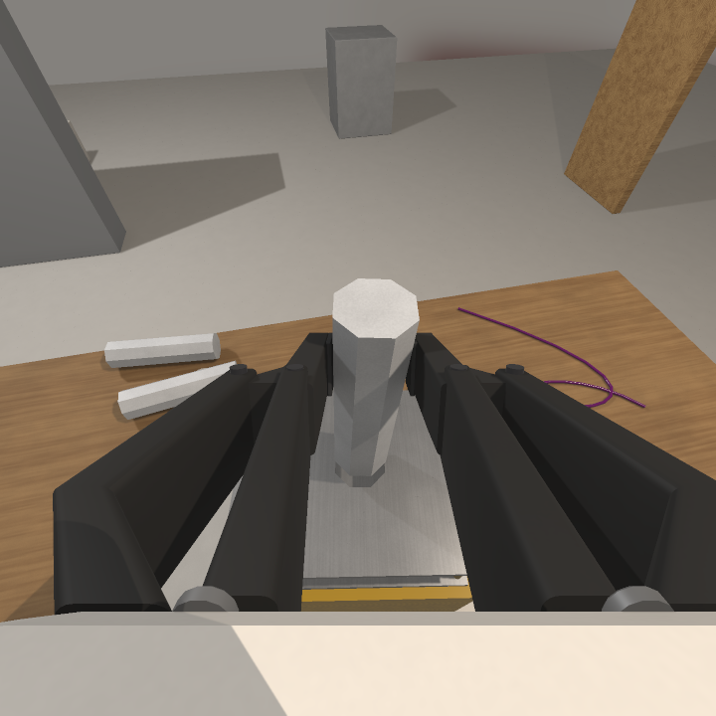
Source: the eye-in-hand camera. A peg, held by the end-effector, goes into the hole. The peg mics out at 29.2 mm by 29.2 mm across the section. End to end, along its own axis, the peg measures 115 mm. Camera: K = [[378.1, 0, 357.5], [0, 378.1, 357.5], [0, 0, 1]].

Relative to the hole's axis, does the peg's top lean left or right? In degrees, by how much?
2° right
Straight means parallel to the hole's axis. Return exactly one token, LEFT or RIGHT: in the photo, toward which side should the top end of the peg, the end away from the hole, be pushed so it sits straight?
LEFT
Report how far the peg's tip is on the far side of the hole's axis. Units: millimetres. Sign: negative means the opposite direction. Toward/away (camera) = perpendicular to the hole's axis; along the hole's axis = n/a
1.1
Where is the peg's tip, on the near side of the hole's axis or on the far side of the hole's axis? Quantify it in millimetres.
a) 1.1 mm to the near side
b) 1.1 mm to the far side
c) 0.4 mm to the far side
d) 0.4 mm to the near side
b
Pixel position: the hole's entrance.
[359, 463]
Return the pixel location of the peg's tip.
[360, 451]
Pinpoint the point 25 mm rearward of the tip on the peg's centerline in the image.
[362, 431]
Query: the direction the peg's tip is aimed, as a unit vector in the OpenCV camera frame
[-0.04, 0.63, 0.78]
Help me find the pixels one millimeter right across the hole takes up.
1.6
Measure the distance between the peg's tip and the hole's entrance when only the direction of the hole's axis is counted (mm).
13.5
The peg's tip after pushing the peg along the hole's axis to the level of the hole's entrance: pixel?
[360, 461]
